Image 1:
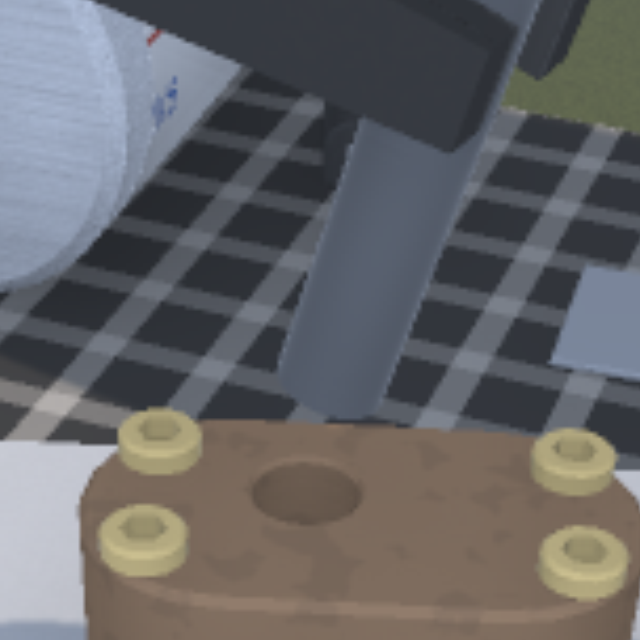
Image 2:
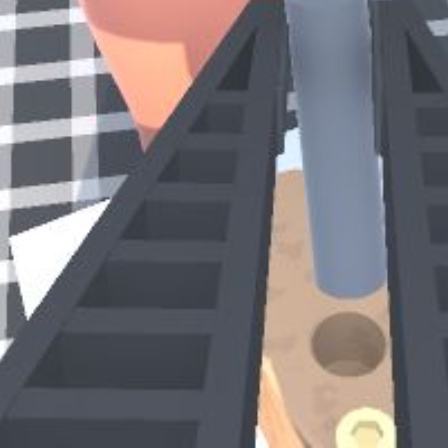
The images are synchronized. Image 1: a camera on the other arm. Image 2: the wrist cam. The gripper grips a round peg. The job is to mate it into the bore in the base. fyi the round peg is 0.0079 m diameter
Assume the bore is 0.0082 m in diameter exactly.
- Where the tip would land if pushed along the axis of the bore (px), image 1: (324, 497)
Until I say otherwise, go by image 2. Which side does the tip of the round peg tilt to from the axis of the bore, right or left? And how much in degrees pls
5.6 degrees right
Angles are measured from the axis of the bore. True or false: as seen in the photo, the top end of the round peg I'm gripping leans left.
True
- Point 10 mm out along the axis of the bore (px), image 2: (350, 285)
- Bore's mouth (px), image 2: (349, 341)
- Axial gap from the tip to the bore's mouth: 10 mm
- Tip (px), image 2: (351, 274)
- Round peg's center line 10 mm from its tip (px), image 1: (374, 262)
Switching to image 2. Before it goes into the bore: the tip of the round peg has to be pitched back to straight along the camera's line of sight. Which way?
Away from the lens
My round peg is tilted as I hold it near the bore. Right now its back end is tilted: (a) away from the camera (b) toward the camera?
a
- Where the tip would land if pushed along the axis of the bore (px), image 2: (349, 328)
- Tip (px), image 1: (329, 383)
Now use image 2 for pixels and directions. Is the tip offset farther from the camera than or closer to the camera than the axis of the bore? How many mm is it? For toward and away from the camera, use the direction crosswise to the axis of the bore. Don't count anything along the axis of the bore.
2 mm farther
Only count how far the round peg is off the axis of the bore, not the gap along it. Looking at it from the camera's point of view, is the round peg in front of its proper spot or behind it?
behind
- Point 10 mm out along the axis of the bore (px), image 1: (310, 371)
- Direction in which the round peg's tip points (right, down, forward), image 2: [0.08, 0.92, 0.39]
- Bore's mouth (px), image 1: (306, 489)
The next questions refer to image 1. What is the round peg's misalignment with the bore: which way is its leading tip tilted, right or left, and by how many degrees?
Left, 15.1 degrees
